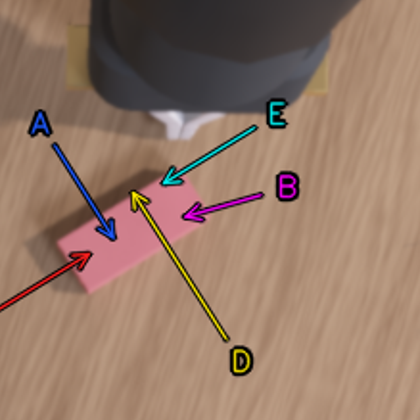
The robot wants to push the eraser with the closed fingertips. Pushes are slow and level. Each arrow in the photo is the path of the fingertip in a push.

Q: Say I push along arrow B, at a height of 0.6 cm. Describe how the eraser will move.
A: It slides along with almost no turn.
